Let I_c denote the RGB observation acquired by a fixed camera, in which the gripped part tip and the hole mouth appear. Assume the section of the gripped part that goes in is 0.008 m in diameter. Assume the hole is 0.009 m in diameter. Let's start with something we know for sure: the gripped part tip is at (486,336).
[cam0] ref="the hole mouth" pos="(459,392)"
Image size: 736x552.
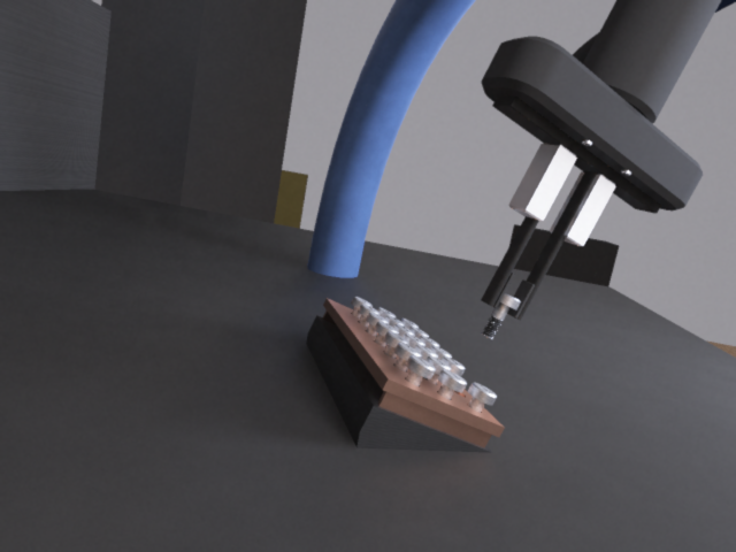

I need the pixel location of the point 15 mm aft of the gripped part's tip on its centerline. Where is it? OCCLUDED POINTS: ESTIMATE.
(498,313)
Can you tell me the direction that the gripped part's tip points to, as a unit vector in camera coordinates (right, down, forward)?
[-0.45, 0.89, 0.08]
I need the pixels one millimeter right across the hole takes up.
1.8
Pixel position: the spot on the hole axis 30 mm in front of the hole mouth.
(483,347)
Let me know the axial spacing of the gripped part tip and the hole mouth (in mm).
36.6
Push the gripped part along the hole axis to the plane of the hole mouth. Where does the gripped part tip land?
(457,391)
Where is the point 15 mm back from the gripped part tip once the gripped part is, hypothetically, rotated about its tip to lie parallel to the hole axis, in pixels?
(499,313)
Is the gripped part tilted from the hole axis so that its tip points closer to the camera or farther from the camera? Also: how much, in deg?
0°
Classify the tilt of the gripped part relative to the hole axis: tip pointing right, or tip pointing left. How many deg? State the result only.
0°
